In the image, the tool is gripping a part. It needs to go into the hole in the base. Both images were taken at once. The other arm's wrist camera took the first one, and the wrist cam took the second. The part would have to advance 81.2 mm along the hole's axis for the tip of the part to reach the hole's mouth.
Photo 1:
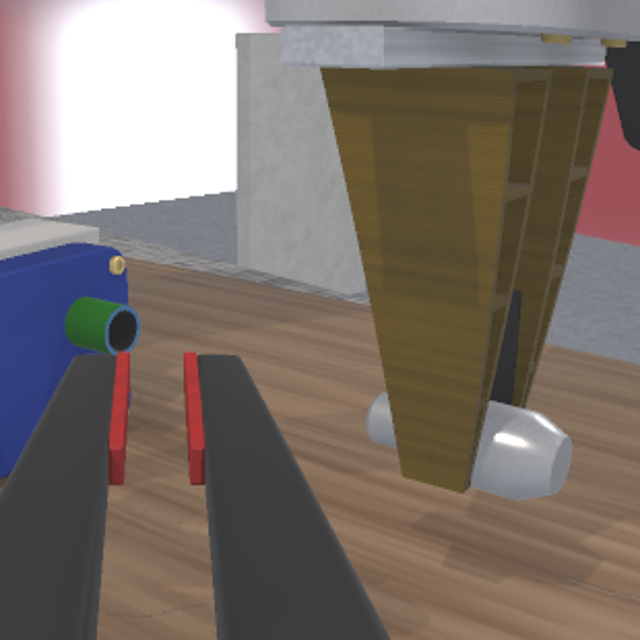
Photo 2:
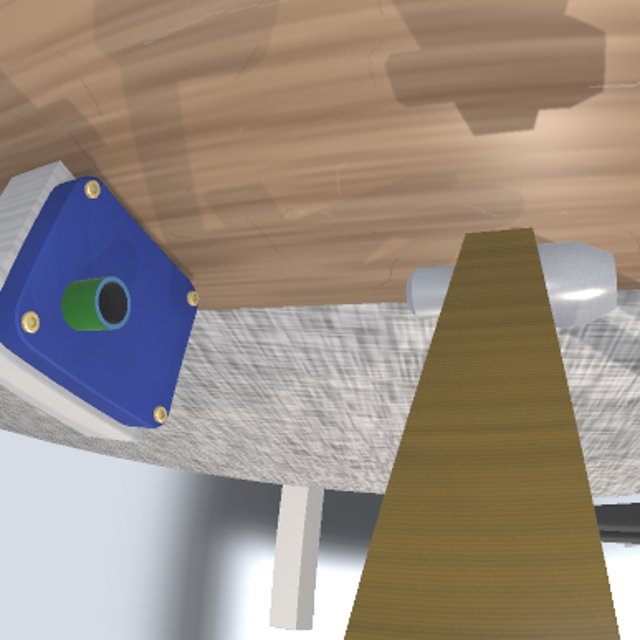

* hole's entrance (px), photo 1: (122, 331)
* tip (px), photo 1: (375, 415)
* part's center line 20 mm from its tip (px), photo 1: (457, 437)
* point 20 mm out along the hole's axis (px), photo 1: (180, 344)
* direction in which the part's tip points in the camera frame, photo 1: [-0.73, -0.20, 0.65]
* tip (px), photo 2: (411, 294)
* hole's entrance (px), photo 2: (113, 302)
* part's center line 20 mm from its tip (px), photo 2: (503, 288)
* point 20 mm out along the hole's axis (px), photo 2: (166, 298)
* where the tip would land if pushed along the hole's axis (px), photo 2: (134, 313)
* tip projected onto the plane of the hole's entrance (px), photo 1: (100, 345)
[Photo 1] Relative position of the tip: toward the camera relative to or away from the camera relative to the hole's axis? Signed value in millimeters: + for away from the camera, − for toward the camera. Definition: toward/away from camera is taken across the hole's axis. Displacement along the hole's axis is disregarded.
-7.0
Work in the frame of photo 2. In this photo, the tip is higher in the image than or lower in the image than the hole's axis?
lower
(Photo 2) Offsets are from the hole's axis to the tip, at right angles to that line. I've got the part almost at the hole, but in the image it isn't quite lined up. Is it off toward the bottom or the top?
bottom
